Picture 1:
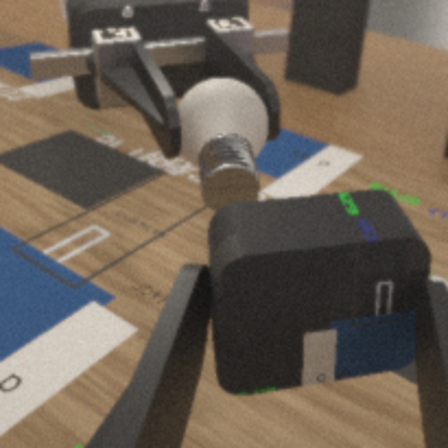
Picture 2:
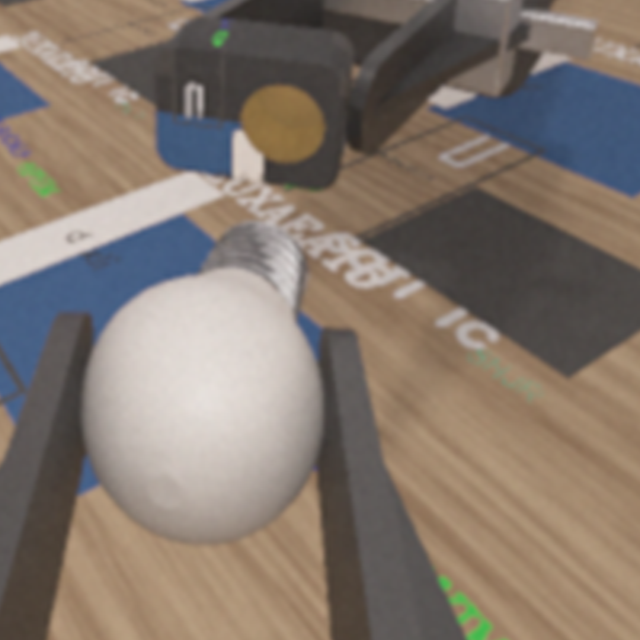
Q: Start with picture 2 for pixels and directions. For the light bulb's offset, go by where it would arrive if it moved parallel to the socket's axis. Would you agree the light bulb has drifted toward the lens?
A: No
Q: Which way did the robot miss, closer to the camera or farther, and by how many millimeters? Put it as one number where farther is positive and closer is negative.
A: +5.7 mm
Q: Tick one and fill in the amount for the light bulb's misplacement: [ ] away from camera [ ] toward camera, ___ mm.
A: Away from camera, 5.7 mm
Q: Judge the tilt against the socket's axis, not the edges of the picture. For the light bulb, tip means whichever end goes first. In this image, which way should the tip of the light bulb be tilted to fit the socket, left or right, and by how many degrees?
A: Left, 2 degrees
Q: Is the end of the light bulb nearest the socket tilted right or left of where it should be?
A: right
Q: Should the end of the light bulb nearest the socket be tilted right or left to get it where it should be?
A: left
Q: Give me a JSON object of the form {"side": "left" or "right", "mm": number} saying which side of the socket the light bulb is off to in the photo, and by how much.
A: {"side": "right", "mm": 5.2}
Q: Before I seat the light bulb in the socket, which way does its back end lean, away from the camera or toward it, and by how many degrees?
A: Toward the camera, by 4 degrees.
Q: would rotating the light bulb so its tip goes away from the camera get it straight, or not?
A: no
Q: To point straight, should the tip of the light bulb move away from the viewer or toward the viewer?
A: toward
